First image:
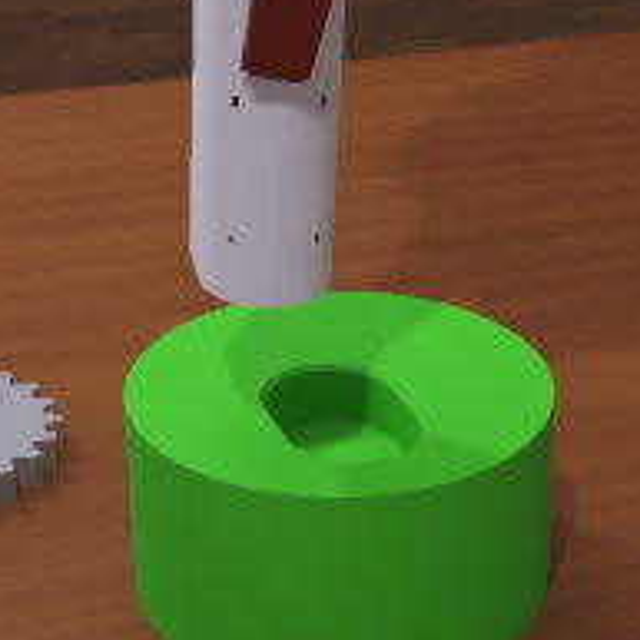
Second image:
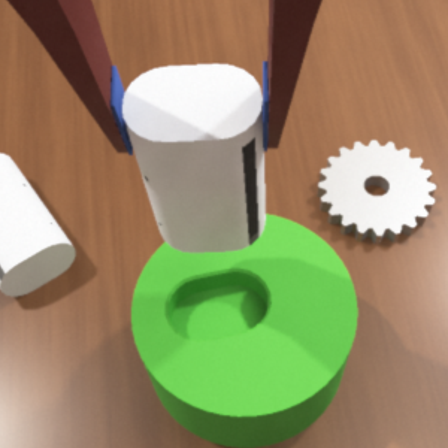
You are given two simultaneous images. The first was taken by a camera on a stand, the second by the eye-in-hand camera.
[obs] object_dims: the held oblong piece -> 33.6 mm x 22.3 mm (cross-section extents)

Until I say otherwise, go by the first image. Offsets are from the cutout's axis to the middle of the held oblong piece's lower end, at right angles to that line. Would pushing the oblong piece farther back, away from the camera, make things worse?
No

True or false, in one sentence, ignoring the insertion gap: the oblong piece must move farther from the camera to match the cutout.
True, it must move farther from the camera.

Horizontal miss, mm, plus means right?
-13.9 mm

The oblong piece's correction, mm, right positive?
13.9 mm

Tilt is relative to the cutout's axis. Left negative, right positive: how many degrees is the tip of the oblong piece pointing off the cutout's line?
-3°

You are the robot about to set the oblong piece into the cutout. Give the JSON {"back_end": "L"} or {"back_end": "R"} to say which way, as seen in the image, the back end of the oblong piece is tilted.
{"back_end": "R"}

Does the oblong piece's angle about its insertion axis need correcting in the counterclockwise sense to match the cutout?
Yes.
